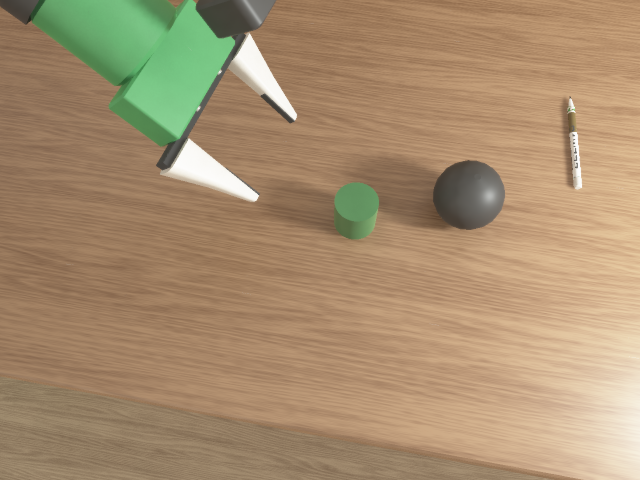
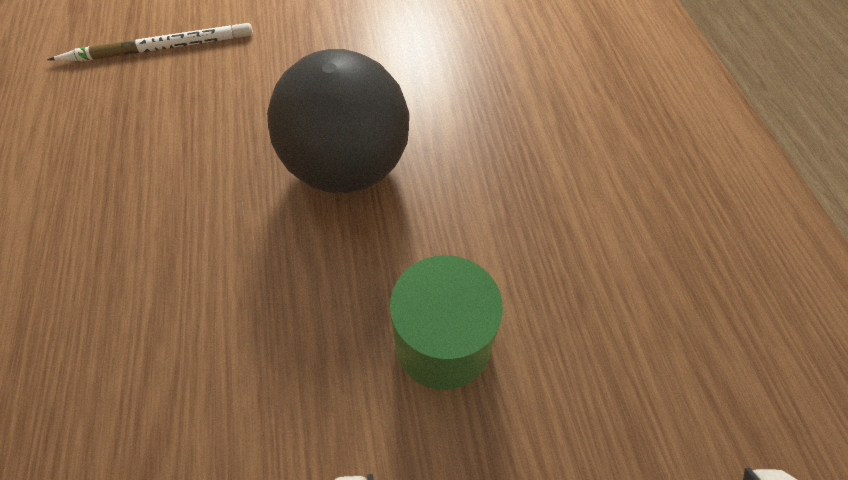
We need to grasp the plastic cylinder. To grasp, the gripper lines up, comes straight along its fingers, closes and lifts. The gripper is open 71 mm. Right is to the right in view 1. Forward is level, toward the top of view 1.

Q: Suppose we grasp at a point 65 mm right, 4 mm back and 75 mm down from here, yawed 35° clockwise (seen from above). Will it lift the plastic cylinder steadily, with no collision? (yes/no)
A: yes
